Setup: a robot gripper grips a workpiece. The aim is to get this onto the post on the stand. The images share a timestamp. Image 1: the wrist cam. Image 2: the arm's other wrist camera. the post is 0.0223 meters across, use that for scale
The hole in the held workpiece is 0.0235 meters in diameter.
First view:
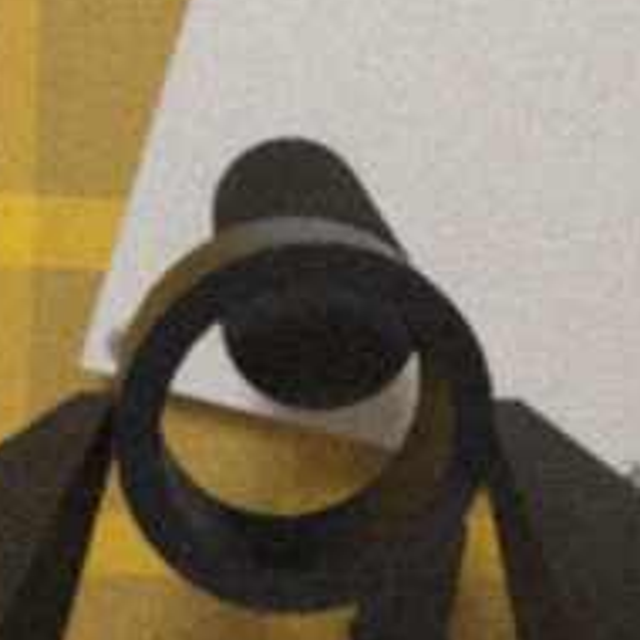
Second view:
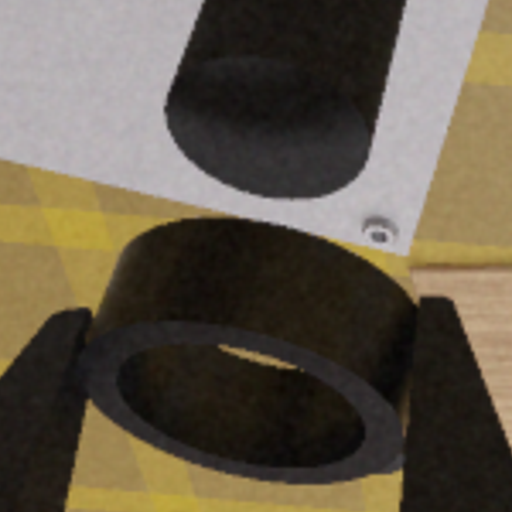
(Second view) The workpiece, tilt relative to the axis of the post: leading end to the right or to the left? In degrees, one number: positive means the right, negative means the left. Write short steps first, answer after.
Leading end at (273, 308)
10 mm back along its center line: (245, 397)
If it were straight, that would be at (249, 393)
The difference has a component of 2.8 px to the left
At about 10.87 px/mm, that's 2.8 / 10.87 = 0.3 mm
Its tail end leans asin(0.3 / 10) = 2° that way, so its leading end points to the right
Answer: 2
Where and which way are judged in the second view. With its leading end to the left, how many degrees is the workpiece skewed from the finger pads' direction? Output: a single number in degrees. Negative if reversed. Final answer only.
-10
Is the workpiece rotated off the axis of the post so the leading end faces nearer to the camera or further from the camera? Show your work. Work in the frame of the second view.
Leading end at (273, 308)
10 mm back along its center line: (245, 397)
If it were straight, that would be at (249, 393)
The difference has a component of 5.3 px further from the camera
At about 5.65 px/mm, that's 5.3 / 5.65 = 0.9 mm
Its tail end leans asin(0.9 / 10) = 5° that way, so its leading end points nearer to the camera
Answer: nearer
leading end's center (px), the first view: (289, 388)
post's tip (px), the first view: (323, 315)
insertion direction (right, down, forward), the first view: [-0.12, -0.23, 0.97]
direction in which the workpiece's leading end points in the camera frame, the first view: [-0.18, -0.15, 0.97]
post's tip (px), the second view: (267, 132)
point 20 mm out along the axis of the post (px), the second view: (222, 276)
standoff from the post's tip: 22.7 mm
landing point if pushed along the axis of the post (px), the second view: (319, 141)
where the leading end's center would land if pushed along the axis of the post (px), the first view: (272, 305)
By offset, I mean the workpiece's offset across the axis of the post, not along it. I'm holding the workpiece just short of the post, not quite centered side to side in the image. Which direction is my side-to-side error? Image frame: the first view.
Leftward.
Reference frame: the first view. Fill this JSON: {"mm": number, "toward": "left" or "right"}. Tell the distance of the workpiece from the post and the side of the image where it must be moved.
{"mm": 5.0, "toward": "right"}
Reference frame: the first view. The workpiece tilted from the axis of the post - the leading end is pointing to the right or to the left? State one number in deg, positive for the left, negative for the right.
4
